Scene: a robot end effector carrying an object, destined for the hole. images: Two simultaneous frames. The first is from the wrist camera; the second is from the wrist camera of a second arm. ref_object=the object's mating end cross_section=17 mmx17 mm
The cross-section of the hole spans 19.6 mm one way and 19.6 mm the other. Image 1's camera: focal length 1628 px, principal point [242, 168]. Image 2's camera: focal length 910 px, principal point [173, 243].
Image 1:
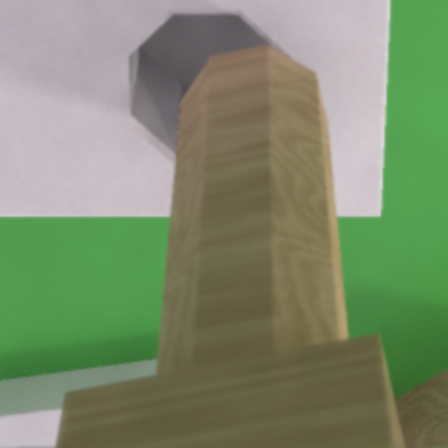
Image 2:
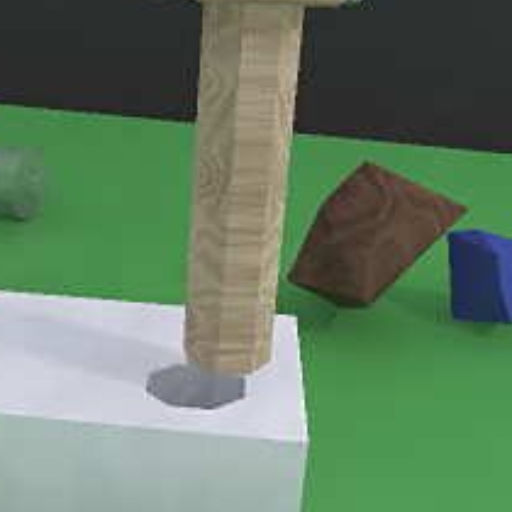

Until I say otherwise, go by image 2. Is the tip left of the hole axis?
no

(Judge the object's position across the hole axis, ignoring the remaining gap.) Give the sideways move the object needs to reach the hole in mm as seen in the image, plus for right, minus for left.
-6 mm

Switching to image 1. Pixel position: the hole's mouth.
[205, 88]

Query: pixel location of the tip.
[254, 112]

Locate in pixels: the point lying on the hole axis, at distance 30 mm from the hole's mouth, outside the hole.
[199, 201]

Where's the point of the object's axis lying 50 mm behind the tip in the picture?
[255, 337]

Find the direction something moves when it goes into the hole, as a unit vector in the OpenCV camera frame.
[0.00, -0.46, 0.89]

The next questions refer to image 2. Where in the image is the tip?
[225, 354]

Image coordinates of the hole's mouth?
[194, 382]

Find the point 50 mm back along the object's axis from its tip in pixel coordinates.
[244, 116]

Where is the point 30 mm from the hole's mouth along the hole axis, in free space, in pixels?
[203, 248]

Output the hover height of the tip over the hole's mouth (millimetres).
7 mm

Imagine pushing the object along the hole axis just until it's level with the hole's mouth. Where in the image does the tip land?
[223, 385]

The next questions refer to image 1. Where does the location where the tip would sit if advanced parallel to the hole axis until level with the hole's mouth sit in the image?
[254, 88]
